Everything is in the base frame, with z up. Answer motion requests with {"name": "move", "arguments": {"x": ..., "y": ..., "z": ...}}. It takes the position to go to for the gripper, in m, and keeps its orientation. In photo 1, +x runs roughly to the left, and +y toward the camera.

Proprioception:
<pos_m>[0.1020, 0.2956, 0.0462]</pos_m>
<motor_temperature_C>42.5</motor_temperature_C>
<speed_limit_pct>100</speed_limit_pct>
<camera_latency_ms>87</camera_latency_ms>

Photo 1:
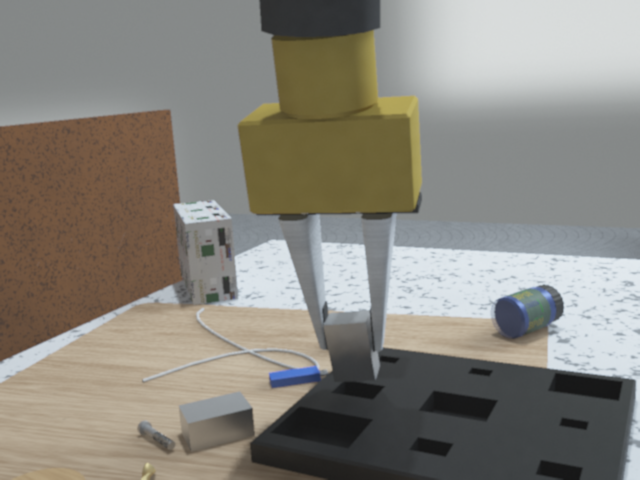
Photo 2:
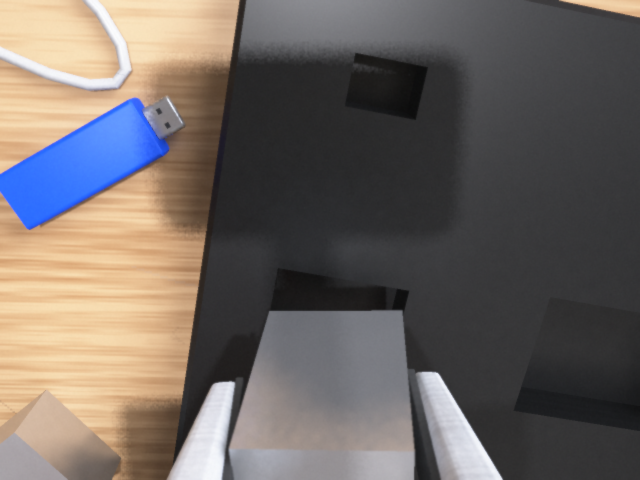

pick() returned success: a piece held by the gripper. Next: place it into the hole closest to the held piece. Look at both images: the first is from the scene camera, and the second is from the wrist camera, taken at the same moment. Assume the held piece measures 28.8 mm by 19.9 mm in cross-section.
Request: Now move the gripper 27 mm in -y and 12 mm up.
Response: {"name": "move", "arguments": {"x": 0.1020, "y": 0.2686, "z": 0.0582}}
